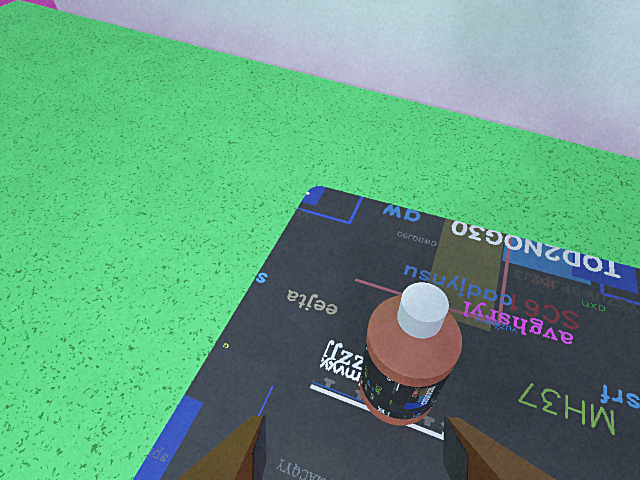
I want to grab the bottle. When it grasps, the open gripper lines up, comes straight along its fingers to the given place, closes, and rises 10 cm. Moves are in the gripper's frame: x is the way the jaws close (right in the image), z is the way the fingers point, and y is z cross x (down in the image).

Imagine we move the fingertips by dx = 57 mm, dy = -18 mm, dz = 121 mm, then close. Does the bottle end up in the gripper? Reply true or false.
true

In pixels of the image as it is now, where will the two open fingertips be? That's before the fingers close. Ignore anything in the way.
(383, 306) and (481, 306)
